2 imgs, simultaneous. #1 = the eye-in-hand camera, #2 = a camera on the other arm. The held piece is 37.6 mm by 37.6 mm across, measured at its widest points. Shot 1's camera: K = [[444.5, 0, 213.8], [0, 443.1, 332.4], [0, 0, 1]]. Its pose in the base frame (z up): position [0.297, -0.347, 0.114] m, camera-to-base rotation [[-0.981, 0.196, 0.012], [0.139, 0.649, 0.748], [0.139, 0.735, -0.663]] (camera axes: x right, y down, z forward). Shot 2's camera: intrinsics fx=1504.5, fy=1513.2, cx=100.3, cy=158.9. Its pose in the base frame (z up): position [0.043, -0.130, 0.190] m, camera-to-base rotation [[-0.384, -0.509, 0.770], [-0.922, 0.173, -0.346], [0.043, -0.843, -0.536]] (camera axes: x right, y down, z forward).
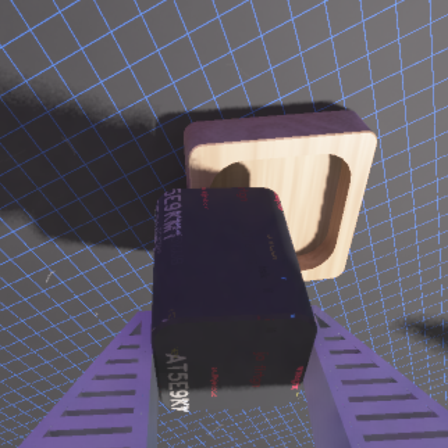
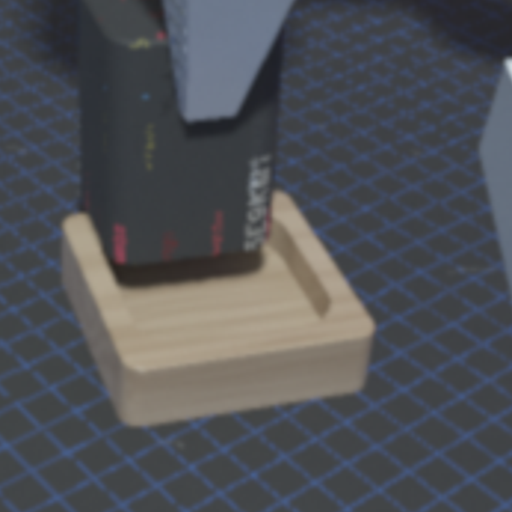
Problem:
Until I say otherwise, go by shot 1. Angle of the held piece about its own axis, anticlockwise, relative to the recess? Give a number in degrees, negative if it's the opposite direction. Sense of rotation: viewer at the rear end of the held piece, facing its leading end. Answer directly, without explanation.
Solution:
-2
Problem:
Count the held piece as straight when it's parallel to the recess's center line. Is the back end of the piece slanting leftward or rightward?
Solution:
It slants leftward.
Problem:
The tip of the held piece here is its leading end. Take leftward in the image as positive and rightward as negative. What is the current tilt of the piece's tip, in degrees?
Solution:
-4°
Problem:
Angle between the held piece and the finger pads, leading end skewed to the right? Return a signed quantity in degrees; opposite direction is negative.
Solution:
0
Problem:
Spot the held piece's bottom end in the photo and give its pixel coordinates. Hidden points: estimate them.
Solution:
(217, 239)
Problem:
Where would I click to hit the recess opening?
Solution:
(277, 222)
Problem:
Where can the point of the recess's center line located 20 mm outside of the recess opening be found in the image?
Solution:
(293, 261)
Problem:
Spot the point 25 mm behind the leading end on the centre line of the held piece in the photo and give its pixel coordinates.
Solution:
(223, 293)
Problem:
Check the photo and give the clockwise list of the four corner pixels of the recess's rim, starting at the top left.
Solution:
(208, 163), (357, 151), (330, 267), (211, 280)
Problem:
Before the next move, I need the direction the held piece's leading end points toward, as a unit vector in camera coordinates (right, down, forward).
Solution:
[-0.07, -0.76, 0.65]
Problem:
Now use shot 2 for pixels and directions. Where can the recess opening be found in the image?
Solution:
(212, 271)
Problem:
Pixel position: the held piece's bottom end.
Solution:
(172, 215)
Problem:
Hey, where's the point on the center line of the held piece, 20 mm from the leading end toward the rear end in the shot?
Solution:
(174, 136)
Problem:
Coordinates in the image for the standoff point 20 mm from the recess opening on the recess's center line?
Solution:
(220, 194)
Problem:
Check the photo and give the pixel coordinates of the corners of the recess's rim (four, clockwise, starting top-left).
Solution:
(89, 226), (270, 204), (346, 320), (145, 349)
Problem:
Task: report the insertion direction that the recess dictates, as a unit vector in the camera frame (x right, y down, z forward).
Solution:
[-0.04, 0.84, 0.54]
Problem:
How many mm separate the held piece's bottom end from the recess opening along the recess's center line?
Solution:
1.8 mm
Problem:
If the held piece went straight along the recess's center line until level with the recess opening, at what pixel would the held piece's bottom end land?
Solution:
(171, 222)
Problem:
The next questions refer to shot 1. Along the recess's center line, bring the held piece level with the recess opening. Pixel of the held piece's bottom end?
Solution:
(216, 235)
